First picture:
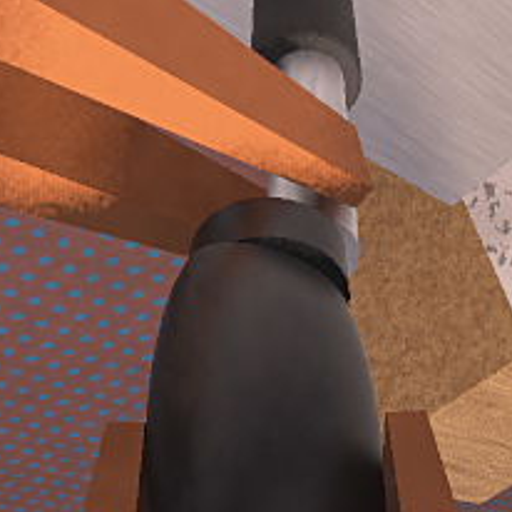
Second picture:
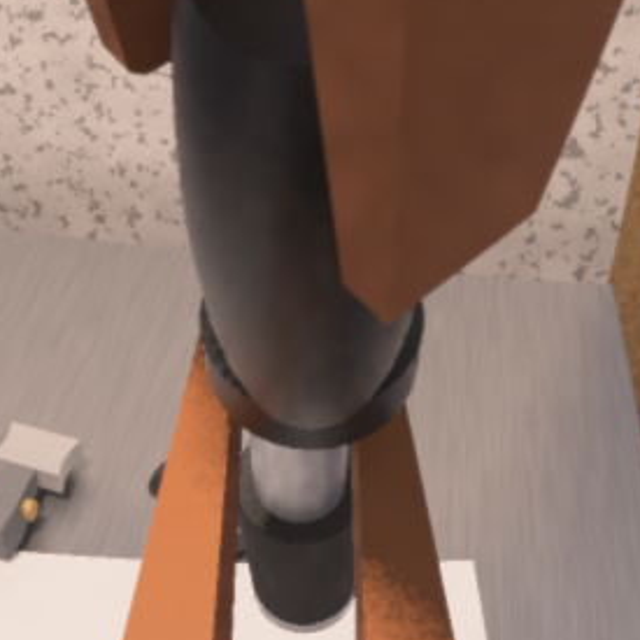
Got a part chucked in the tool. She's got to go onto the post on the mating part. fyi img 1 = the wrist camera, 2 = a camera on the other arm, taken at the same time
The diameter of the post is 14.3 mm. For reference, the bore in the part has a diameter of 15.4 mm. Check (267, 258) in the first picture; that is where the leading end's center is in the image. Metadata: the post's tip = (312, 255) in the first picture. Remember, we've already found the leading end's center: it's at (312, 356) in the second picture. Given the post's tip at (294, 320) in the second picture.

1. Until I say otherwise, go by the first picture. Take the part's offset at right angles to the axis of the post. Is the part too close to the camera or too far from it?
Too close
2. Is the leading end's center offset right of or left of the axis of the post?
left
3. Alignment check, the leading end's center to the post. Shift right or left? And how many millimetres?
right, 7 mm
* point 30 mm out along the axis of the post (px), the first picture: (318, 405)
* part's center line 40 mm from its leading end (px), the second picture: (309, 96)
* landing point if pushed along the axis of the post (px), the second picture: (312, 371)
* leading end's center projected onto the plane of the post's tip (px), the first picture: (267, 242)
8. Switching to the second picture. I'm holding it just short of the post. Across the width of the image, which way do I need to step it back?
To the left.
